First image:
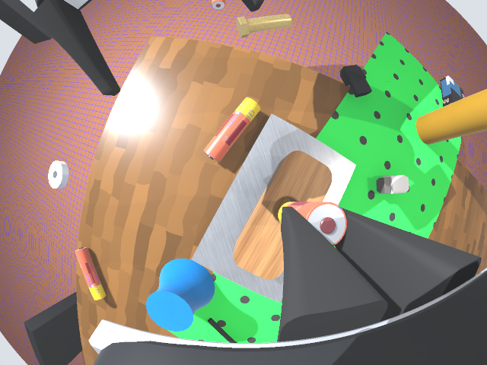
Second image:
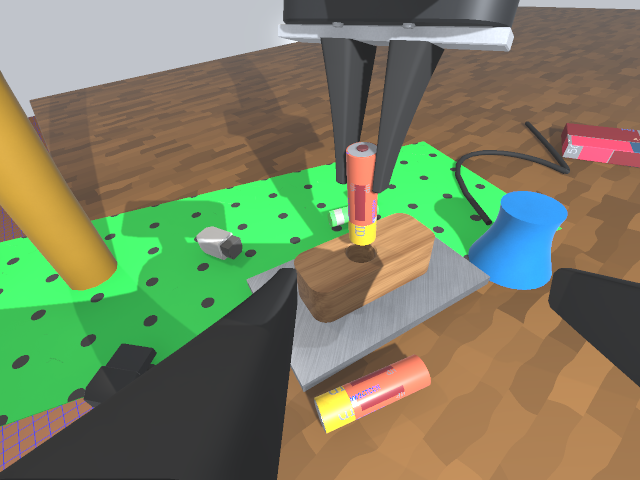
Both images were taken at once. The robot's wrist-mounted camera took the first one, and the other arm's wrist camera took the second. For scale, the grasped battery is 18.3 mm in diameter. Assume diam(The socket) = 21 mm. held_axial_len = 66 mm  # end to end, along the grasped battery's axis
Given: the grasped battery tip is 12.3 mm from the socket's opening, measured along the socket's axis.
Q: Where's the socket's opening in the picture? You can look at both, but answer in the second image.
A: [360, 251]

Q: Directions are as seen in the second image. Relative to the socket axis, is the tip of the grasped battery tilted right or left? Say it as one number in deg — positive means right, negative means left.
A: 1

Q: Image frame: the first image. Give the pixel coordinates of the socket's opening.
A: [287, 210]

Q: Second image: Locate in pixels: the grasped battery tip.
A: [362, 236]

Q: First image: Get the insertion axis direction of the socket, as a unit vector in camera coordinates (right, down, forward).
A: [0.00, 0.01, 1.00]

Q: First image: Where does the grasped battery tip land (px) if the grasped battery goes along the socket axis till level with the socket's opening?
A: [287, 213]

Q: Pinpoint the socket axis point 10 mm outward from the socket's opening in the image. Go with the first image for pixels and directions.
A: [290, 211]

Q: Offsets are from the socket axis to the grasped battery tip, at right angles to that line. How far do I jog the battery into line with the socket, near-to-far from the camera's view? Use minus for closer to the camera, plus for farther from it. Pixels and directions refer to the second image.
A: -1.8 mm

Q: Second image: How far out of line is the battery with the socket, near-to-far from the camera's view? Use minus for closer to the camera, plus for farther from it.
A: +1.8 mm

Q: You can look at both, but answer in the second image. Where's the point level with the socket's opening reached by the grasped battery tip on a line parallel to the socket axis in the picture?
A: [362, 249]

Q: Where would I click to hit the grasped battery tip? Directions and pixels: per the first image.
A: [290, 214]

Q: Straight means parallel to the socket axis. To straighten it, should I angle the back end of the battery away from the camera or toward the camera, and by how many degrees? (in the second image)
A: Away from the camera, 3 degrees

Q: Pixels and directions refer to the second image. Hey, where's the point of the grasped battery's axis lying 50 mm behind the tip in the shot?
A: [362, 173]

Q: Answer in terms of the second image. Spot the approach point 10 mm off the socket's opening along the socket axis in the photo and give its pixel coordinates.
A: [361, 240]

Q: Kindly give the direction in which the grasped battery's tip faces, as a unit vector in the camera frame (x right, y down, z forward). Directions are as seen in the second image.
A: [0.09, 0.72, 0.68]

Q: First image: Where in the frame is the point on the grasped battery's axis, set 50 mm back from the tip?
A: [314, 221]
